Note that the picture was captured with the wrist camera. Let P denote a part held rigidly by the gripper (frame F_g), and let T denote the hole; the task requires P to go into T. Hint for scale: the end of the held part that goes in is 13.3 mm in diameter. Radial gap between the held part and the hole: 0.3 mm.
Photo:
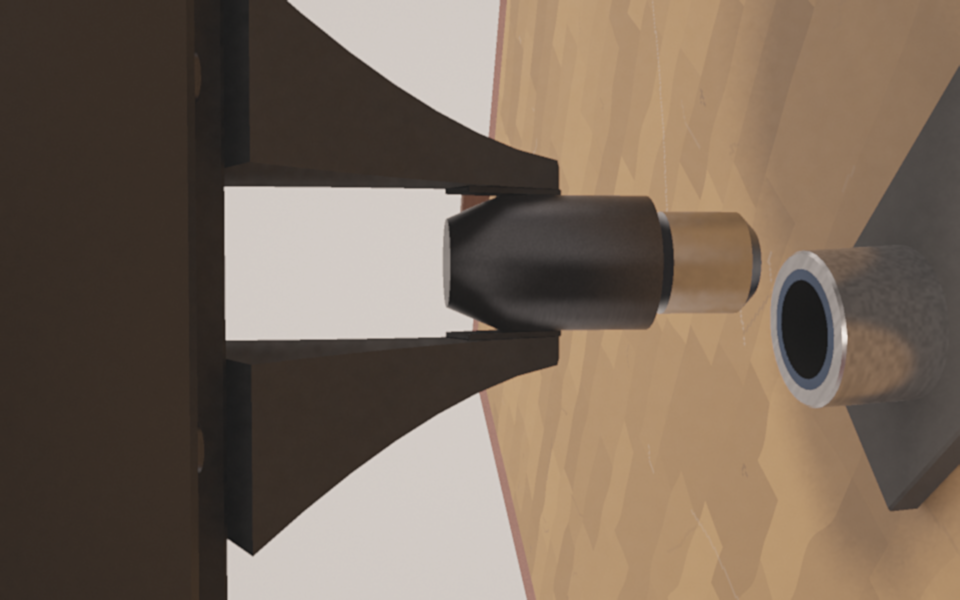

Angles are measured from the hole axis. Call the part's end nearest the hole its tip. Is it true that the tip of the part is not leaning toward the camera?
No
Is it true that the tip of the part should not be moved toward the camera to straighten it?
Yes
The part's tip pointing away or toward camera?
toward
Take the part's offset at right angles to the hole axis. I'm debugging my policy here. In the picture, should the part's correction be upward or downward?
Downward
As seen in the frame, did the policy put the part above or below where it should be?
Above
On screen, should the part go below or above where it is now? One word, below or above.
below
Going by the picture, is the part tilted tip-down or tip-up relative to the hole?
tip-down
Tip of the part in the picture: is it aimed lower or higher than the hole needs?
lower
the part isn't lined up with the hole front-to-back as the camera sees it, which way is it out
forward, toward the camera
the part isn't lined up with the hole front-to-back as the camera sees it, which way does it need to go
back, away from the camera
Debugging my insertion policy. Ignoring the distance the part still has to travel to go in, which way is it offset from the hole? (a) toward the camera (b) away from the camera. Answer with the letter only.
a
